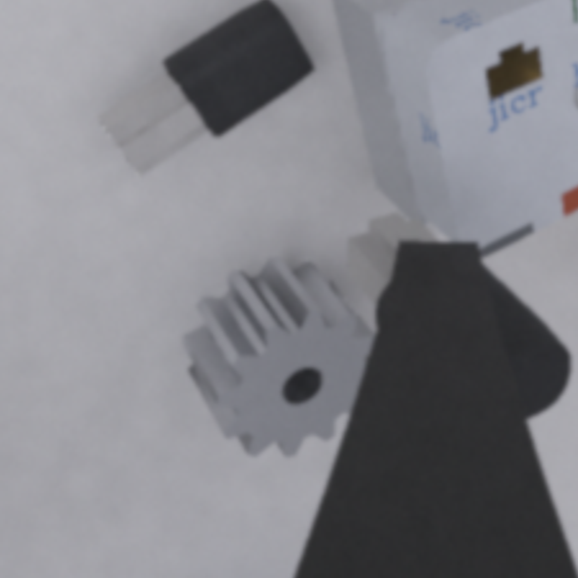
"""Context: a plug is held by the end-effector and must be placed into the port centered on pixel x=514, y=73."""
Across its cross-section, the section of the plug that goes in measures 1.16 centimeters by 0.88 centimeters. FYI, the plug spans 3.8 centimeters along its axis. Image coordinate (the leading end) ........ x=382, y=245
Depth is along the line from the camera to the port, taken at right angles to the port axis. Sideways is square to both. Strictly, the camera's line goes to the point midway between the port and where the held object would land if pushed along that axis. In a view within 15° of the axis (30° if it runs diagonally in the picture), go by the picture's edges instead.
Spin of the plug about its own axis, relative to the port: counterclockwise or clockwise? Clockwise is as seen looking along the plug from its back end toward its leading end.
clockwise
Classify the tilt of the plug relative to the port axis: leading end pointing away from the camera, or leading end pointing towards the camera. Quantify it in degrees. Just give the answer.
0°
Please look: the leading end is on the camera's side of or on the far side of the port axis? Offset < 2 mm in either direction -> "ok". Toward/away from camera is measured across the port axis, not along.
camera's side
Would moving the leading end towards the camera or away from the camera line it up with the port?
away
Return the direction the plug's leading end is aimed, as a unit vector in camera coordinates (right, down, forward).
[-0.53, -0.40, 0.75]
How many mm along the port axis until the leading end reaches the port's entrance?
24.4 mm
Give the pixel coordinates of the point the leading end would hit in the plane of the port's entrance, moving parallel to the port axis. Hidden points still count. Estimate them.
x=318, y=176
